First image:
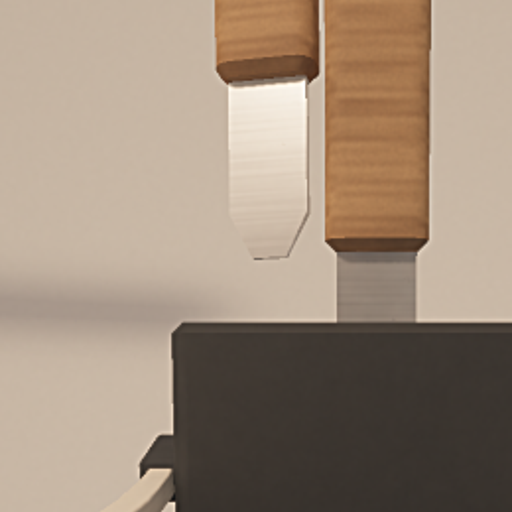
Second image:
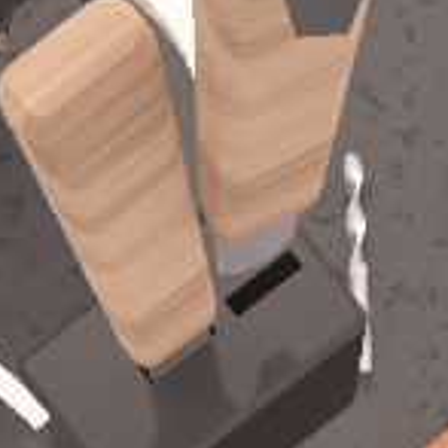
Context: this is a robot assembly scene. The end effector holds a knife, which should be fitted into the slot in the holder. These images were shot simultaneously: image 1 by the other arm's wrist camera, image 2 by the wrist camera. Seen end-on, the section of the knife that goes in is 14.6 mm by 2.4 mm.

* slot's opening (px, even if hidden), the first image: (259, 325)
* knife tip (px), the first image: (270, 258)
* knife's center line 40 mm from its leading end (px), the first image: (267, 42)
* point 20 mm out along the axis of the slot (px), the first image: (258, 214)
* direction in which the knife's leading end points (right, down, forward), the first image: [0.01, 1.00, -0.02]
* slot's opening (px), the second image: (263, 283)
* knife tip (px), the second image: (252, 264)
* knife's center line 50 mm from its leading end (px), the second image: (265, 148)
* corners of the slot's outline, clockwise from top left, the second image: (223, 300), (289, 248), (303, 266), (236, 317)
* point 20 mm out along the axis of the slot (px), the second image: (258, 238)
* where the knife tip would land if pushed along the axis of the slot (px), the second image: (255, 289)
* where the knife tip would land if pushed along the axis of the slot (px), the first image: (270, 325)
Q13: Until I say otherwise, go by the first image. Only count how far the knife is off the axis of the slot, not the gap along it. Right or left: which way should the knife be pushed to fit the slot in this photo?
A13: It should be pushed to the left.
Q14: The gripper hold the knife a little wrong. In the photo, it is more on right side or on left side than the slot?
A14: Right side
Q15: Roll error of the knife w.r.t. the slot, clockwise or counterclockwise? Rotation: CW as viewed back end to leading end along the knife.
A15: clockwise
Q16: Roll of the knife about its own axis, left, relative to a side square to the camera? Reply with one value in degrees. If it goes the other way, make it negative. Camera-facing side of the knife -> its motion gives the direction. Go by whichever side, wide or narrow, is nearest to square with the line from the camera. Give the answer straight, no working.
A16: 14.7
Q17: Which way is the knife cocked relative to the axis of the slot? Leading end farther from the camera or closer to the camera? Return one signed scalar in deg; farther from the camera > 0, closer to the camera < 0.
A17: -7.4
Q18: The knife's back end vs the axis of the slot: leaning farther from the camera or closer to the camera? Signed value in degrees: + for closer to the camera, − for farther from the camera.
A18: -7.4
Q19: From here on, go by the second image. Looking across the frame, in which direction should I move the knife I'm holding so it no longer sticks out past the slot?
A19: To the right.
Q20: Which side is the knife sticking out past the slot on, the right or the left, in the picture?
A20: left
